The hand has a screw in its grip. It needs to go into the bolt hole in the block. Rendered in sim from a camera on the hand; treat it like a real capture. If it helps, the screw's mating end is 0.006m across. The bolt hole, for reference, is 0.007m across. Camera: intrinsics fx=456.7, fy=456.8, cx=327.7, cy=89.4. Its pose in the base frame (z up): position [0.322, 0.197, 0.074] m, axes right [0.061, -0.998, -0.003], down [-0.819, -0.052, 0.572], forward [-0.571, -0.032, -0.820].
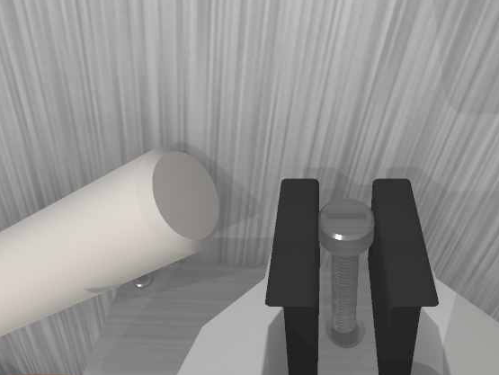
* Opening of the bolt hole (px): [345, 328]
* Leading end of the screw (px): [343, 321]
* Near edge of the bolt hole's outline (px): [343, 342]
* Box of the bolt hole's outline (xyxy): [331, 313, 359, 342]
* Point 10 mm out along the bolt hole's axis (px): [349, 305]
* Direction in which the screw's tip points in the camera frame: [0.00, 0.87, 0.49]
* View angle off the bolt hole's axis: 28 degrees
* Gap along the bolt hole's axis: 2.8 mm
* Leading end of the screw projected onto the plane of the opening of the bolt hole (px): [342, 327]
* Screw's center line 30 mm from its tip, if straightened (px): [355, 241]
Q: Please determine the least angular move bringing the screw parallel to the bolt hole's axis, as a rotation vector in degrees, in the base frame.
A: [0, -6, -3]
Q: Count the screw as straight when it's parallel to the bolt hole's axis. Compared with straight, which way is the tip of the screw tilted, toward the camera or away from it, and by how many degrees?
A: Toward the camera, 5°
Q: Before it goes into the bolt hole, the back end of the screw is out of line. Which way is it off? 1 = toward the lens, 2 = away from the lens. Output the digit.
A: 2
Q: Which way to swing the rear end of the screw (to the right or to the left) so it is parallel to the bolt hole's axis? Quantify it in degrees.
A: Right, 4 degrees
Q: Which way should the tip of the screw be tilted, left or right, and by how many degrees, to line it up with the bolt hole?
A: Left, 4 degrees
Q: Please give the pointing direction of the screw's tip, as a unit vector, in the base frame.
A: [-0.99, -0.06, 0.10]
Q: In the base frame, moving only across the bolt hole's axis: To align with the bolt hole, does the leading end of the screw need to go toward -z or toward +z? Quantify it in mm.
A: 0.0 mm
